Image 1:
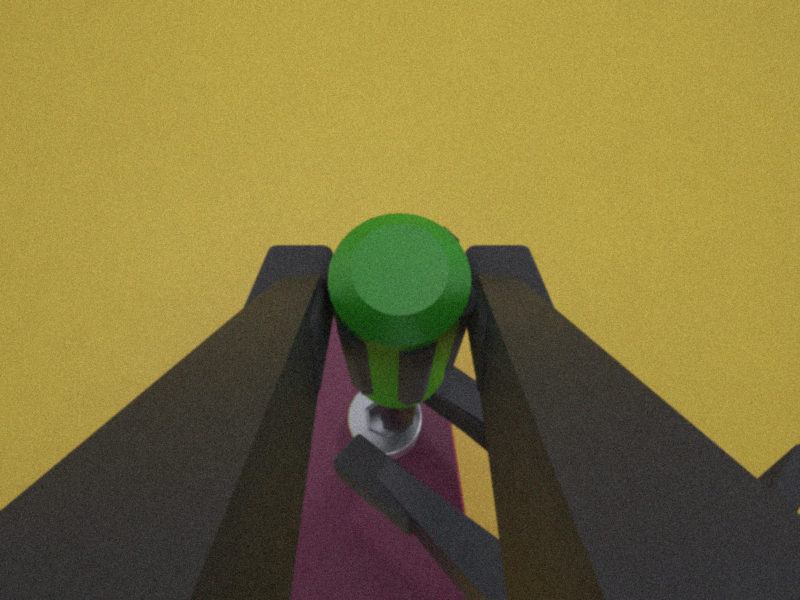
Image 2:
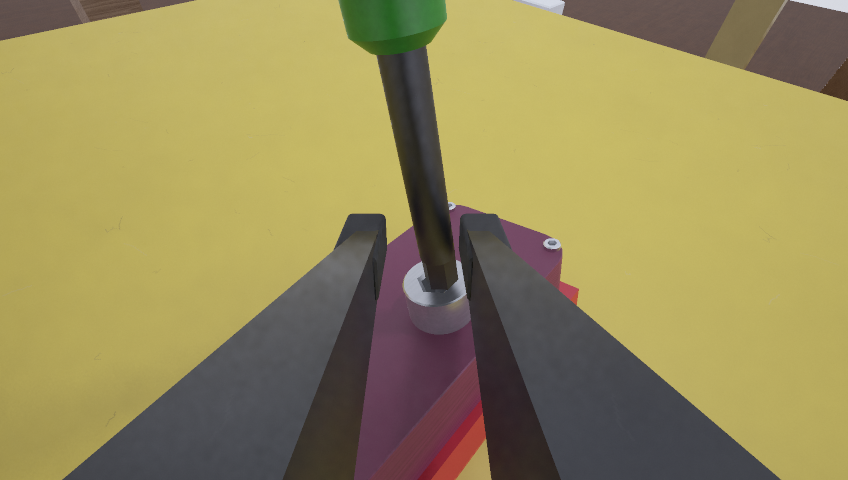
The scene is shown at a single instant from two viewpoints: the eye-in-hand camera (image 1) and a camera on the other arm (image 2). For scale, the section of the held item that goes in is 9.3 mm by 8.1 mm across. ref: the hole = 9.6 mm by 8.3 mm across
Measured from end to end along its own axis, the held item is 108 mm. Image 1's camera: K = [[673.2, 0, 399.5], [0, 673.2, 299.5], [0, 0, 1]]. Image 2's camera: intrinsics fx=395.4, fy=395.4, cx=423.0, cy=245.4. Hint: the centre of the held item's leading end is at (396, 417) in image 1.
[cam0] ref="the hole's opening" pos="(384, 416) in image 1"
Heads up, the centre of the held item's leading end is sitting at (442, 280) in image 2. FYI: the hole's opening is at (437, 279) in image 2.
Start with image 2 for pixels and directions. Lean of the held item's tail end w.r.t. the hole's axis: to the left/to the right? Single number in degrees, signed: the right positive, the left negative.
-1

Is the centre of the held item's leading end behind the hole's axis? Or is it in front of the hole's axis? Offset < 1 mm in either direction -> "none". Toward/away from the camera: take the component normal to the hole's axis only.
In front

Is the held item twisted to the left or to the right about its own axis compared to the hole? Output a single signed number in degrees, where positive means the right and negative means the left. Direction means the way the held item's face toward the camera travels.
1

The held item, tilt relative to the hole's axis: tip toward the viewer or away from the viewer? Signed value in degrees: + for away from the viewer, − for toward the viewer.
1

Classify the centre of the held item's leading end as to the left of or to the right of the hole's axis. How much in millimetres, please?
Right, 1 mm

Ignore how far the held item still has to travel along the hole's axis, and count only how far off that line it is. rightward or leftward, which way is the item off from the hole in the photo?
rightward
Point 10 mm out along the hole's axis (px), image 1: (384, 409)
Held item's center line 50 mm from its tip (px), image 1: (397, 376)
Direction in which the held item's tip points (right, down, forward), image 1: [-0.01, 0.33, 0.94]
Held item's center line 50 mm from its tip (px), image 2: (410, 104)
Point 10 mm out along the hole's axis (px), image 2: (432, 253)
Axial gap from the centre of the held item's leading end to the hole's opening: 2 mm
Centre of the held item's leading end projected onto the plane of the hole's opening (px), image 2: (443, 286)
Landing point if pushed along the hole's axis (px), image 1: (396, 419)

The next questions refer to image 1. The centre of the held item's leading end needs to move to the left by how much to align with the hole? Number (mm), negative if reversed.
3
